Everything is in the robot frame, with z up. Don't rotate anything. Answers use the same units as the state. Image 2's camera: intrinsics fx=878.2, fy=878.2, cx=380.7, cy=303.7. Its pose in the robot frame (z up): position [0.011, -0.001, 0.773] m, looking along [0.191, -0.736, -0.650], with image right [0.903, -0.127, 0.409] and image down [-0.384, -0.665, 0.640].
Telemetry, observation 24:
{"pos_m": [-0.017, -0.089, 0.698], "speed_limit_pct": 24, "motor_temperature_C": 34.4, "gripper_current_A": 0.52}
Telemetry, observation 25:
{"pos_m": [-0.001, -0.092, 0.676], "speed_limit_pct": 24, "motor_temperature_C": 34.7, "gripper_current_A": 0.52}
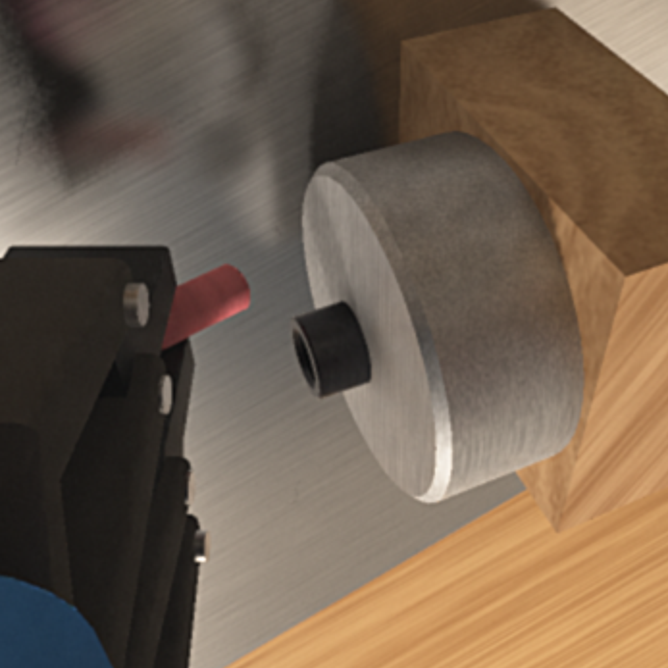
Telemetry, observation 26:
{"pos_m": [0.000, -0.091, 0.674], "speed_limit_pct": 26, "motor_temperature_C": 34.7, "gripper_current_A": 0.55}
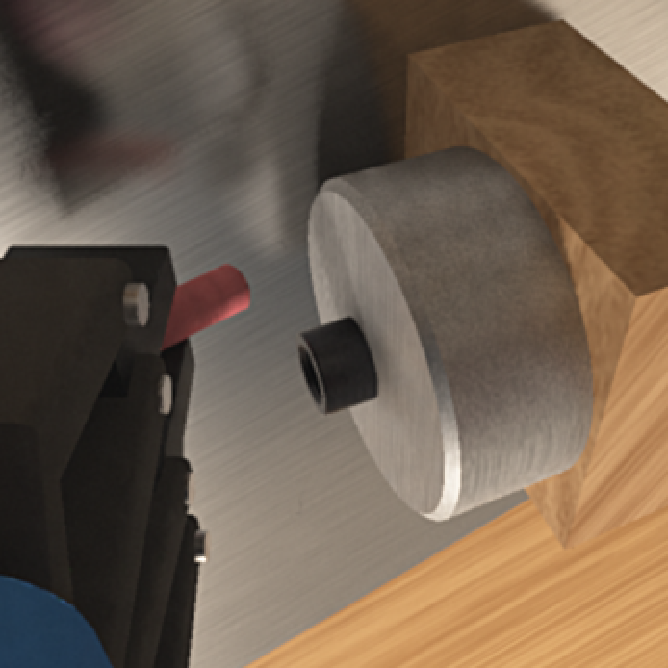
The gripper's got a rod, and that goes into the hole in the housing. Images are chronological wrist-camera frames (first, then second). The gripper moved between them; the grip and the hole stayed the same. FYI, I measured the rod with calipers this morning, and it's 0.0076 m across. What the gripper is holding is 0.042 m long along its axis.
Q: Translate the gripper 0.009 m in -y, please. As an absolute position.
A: [0.000, -0.100, 0.674]

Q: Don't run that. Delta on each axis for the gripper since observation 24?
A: [0.017, -0.002, -0.024]

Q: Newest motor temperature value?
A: 34.7 C
